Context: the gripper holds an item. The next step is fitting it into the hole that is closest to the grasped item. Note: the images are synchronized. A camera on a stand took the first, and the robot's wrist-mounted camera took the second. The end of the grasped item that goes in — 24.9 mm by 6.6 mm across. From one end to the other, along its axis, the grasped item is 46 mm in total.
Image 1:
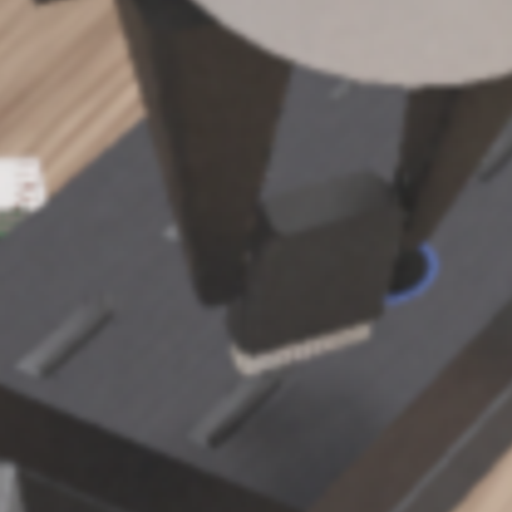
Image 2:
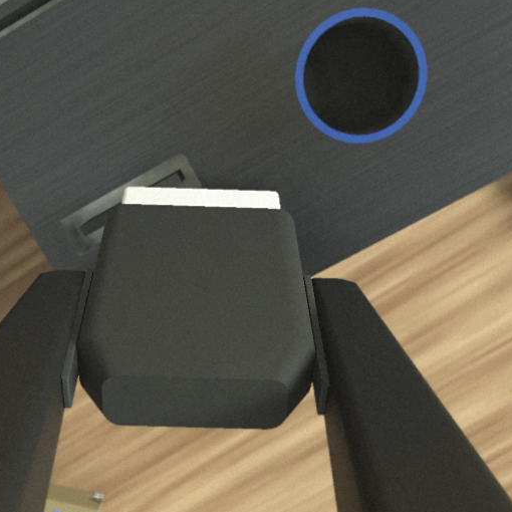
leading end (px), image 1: [299, 342]
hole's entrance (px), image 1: [242, 403]
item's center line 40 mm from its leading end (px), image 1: [322, 220]
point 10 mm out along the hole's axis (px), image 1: [236, 361]
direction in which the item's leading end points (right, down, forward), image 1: [-0.22, 0.41, 0.89]
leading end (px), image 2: [200, 206]
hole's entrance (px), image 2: [129, 205]
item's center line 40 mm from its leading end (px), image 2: [196, 368]
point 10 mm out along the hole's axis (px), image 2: [121, 214]
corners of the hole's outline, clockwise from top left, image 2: [57, 222], [182, 151], [203, 188], [78, 258]
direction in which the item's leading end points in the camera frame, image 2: [0.00, -0.56, 0.83]
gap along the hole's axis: 8 mm
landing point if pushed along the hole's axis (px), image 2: [203, 200]
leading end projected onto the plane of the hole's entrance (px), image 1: [303, 375]
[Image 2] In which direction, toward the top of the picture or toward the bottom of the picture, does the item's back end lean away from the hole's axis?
down
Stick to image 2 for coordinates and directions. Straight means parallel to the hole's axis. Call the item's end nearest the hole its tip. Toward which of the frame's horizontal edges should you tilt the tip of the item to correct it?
Toward the bottom edge
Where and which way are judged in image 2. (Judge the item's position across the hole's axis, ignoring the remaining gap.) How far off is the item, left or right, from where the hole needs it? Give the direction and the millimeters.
13 mm right
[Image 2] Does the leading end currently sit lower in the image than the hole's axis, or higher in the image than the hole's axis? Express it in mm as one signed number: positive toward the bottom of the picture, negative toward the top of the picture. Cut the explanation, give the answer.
-1
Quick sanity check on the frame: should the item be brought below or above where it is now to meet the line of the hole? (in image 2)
Below
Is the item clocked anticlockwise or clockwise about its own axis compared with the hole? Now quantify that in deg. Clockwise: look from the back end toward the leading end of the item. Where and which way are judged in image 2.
clockwise, 32°
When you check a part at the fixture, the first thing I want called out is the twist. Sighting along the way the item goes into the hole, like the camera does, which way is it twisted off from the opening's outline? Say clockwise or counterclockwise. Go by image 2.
clockwise
